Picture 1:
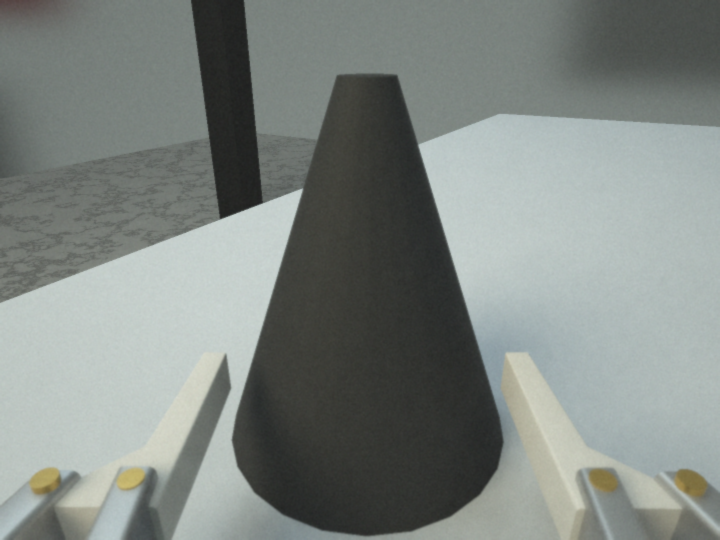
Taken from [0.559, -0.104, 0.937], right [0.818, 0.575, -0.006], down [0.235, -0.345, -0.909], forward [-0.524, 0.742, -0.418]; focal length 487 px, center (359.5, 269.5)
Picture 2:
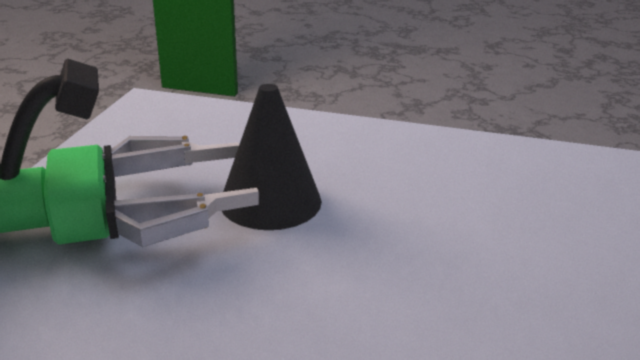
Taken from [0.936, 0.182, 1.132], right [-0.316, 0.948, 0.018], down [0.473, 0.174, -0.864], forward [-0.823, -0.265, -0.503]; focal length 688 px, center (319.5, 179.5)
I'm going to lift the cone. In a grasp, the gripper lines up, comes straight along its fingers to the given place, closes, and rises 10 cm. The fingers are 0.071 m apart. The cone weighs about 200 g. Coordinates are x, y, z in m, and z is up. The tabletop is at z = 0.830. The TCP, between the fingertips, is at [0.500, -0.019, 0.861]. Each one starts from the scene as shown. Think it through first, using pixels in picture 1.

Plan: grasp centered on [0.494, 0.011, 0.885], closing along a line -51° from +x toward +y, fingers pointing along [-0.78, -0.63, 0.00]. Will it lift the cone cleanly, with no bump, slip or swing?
Open fingertips: [391, 206] and [430, 300]
Their height above the table: 0.055 m
Way in: clear.
The fingers overlap it by 0.012 m from their tips.
They meet a corner or a slope.
That's too steep for friction to hold.
Answer: No

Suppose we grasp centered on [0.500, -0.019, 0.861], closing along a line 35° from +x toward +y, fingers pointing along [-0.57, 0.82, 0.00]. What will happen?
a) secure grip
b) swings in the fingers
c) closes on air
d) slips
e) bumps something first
Open fingertips: [228, 371] and [502, 371]
Their height above the table: 0.031 m
Way in: clear.
The fingers overlap it by 0.015 m from their tips.
They meet a corner or a slope.
That's too steep for friction to hold.
Answer: d

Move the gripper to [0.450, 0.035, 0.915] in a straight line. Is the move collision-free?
Path of the gripper's tip: [365, 371] to [336, 117]
Height above the table: 0.031 m to 0.085 m
Nothing is in the way.
Answer: Yes.
